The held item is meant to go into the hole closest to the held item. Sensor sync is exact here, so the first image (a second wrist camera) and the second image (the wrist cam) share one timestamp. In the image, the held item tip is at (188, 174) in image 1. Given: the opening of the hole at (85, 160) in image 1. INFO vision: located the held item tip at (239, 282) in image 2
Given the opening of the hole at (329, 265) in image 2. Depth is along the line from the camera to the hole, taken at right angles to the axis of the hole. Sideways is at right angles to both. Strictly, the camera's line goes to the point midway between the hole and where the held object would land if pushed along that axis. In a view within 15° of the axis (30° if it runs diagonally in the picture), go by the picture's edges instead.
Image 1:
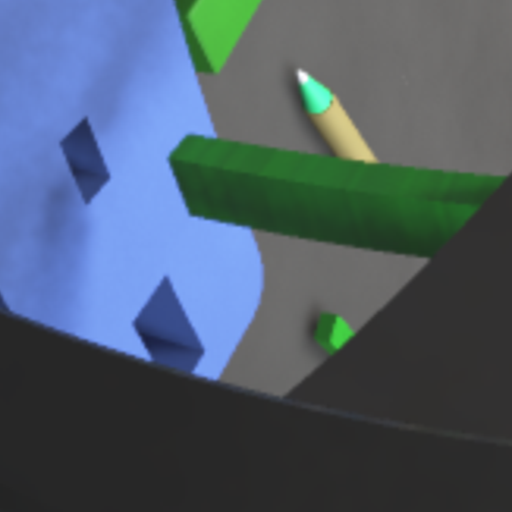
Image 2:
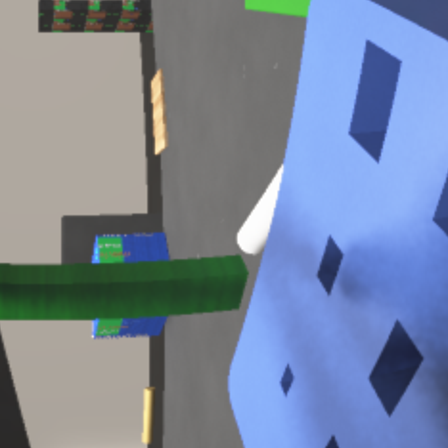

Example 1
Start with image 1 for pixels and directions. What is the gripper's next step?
Shift the held item 1 mm down in the image and 1 mm away from the camera. Then guide it straight in.
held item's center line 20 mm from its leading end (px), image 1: (347, 203)
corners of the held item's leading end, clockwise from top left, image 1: (187, 132), (208, 190), (189, 215), (166, 157)
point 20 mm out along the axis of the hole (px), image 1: (220, 191)
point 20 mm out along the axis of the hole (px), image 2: (217, 279)
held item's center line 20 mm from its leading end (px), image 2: (116, 291)
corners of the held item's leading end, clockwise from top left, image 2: (240, 254), (248, 272), (238, 309), (231, 290)
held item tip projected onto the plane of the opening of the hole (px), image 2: (327, 270)
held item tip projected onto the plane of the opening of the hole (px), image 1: (83, 150)
